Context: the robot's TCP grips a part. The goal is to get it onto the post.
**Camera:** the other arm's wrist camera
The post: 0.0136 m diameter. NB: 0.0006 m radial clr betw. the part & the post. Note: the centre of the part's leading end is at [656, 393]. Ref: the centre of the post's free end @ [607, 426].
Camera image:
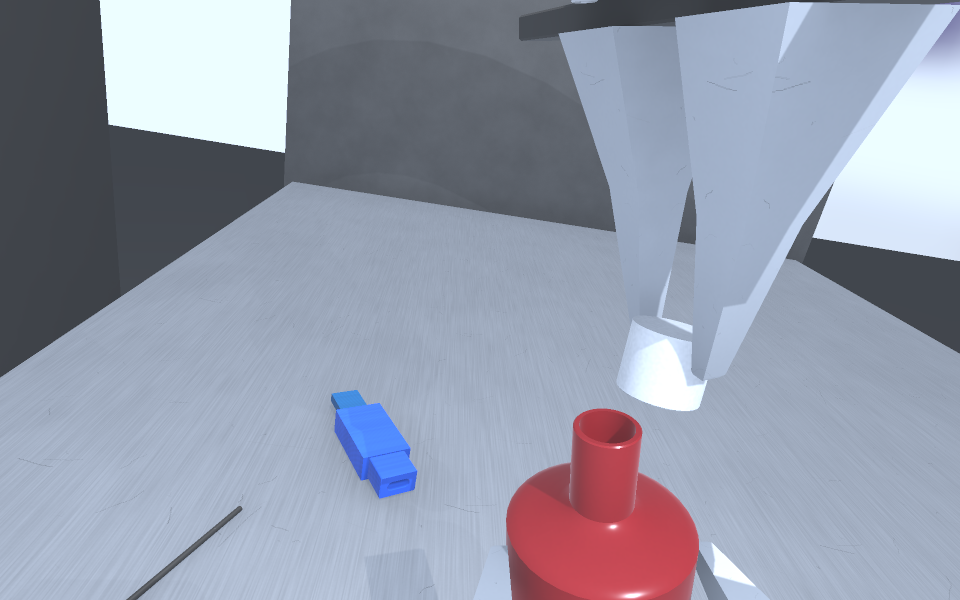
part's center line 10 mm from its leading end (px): [669, 349]
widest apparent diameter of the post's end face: 70 px
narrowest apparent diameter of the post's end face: 38 px
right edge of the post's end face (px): [642, 431]
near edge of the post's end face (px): [604, 446]
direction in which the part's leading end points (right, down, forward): [-0.19, 0.96, 0.23]
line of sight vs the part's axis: 72 deg
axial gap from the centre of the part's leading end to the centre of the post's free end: 2 mm
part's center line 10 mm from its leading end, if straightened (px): [661, 351]
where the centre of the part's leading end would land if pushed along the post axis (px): [655, 402]
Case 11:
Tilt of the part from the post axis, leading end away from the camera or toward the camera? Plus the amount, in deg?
toward, 12 deg
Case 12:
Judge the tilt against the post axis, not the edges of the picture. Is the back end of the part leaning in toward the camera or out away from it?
away
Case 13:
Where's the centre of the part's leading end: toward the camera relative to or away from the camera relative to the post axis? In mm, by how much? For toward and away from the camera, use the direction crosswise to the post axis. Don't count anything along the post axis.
away, 12 mm
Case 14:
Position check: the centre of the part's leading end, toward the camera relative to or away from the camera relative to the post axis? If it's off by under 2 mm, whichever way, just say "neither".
away
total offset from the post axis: 15 mm
